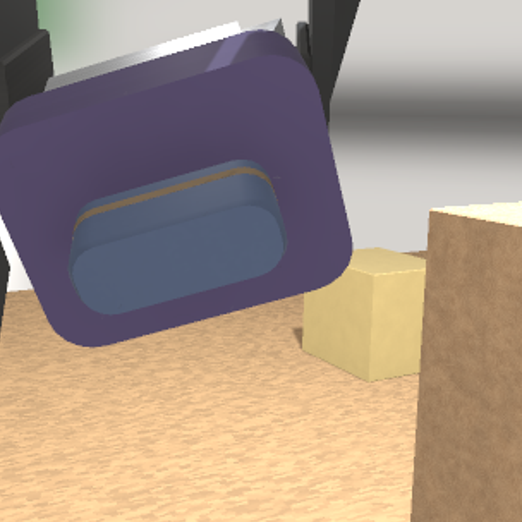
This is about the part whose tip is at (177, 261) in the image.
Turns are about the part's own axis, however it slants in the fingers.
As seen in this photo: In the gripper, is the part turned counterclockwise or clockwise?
Counterclockwise
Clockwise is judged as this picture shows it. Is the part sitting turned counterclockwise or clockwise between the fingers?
Counterclockwise
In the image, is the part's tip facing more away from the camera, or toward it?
Toward
